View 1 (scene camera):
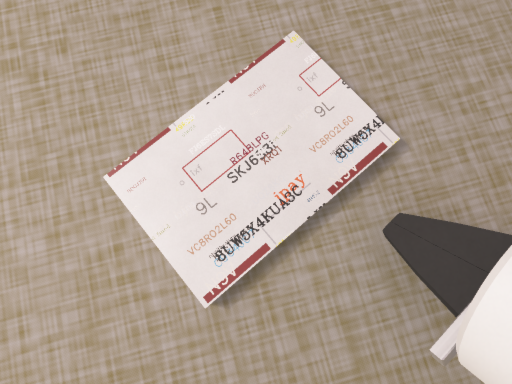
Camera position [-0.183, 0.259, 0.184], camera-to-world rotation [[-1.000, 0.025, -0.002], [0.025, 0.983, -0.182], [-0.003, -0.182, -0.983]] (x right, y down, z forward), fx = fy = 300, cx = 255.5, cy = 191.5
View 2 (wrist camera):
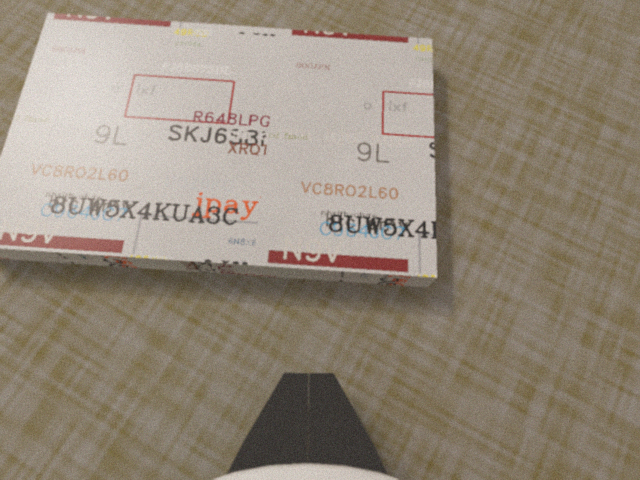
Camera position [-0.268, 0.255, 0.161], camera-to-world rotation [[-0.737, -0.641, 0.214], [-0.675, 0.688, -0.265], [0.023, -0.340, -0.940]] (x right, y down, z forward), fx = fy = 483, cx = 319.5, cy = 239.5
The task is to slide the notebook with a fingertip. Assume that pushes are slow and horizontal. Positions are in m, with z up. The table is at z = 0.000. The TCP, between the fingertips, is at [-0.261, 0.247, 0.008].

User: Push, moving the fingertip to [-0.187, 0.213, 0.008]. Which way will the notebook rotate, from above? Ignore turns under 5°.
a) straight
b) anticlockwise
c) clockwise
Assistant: a

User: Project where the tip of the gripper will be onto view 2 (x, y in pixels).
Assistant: [222, 159]
